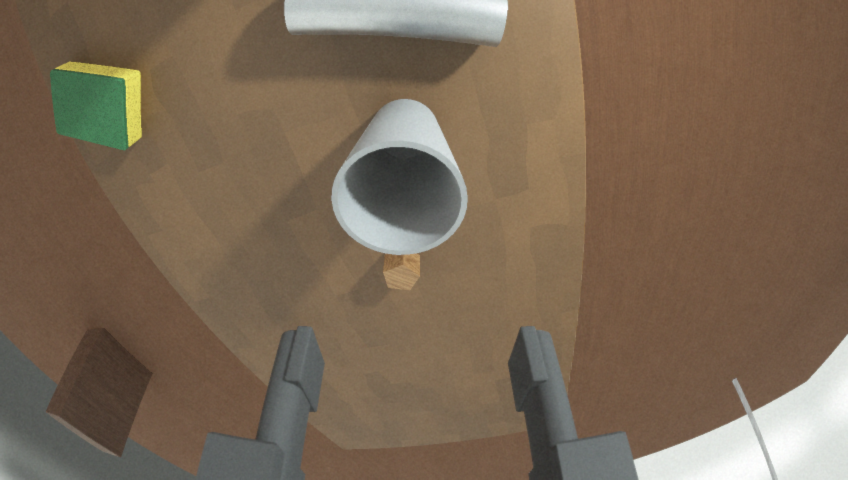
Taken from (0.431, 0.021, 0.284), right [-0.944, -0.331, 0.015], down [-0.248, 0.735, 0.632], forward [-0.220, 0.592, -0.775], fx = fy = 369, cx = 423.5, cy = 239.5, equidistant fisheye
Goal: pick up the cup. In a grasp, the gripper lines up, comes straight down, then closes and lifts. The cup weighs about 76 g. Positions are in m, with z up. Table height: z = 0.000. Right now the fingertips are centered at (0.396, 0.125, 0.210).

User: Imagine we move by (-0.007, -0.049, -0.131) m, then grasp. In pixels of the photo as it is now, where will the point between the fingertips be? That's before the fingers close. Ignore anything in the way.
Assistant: (455, 101)

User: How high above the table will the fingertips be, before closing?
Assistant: 0.079 m

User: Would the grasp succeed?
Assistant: No

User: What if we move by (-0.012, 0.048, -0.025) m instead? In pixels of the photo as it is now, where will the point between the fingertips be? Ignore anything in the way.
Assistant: (407, 361)

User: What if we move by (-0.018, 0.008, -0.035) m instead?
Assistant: (449, 298)

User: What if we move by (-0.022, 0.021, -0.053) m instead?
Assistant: (445, 289)

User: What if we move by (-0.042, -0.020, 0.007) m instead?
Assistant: (550, 350)

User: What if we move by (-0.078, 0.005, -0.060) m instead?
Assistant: (549, 282)

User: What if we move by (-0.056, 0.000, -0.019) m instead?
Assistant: (537, 331)

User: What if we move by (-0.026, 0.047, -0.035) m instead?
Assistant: (435, 349)

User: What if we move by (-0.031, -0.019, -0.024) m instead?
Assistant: (506, 282)
